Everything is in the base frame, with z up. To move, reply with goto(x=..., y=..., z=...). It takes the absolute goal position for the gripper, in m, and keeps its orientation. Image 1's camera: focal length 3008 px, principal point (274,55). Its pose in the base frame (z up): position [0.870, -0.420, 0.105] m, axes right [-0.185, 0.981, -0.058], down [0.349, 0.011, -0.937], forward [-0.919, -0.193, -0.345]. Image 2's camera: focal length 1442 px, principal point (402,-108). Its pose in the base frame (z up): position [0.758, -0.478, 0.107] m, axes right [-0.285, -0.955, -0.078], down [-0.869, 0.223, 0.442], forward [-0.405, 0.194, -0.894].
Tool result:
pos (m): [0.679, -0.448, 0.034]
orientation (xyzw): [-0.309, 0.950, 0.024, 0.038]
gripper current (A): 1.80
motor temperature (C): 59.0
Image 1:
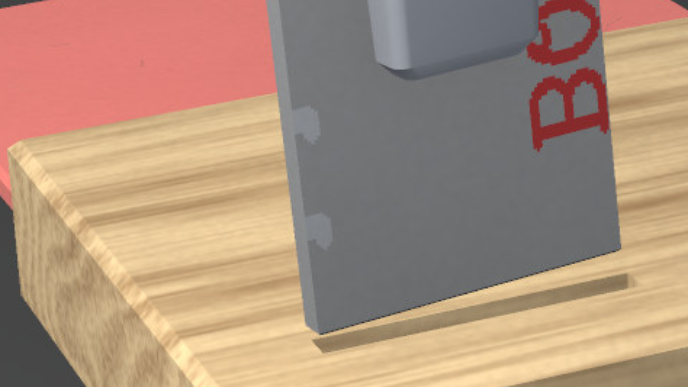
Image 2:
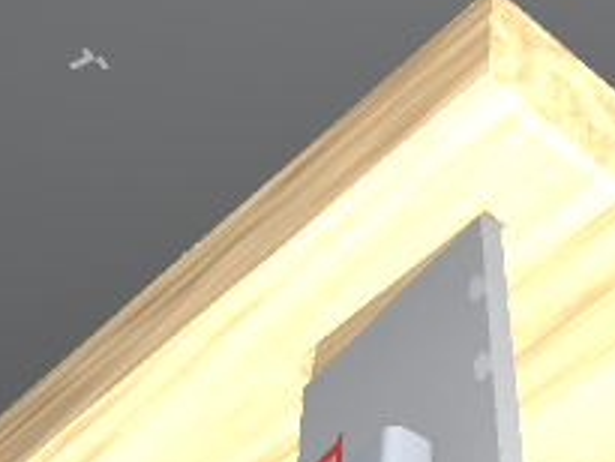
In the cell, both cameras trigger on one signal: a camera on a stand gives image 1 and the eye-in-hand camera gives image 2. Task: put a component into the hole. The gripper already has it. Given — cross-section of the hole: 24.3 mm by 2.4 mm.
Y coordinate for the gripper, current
-0.448
